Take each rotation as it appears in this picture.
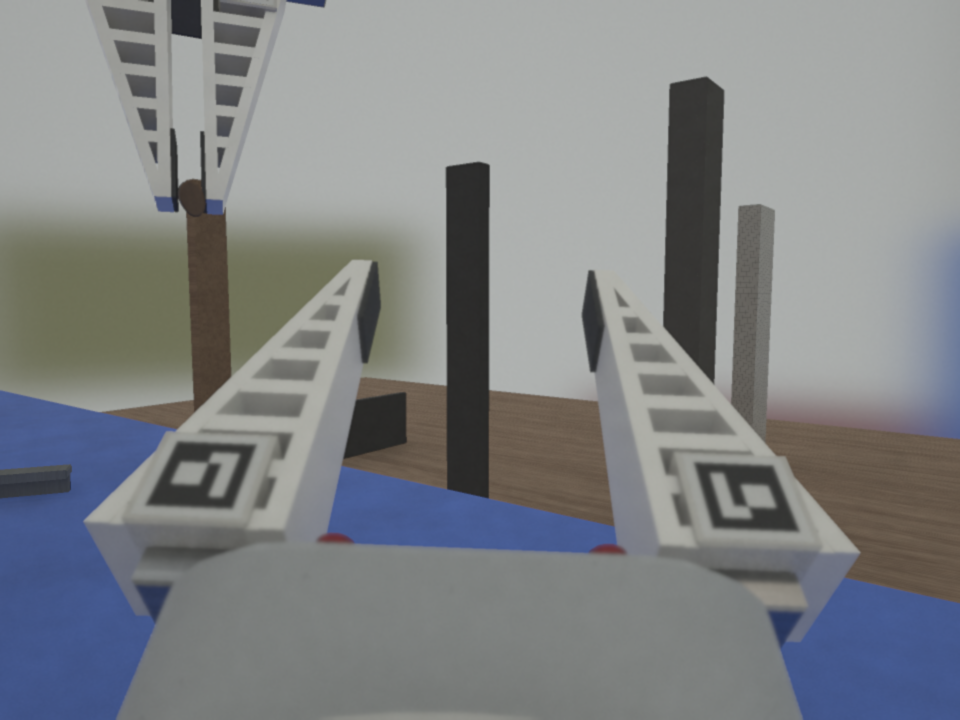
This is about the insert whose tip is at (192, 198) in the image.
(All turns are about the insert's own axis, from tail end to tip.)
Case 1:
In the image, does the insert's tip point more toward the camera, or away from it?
Toward
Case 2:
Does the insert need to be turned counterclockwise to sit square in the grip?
No
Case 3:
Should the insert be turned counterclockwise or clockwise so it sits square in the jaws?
Clockwise
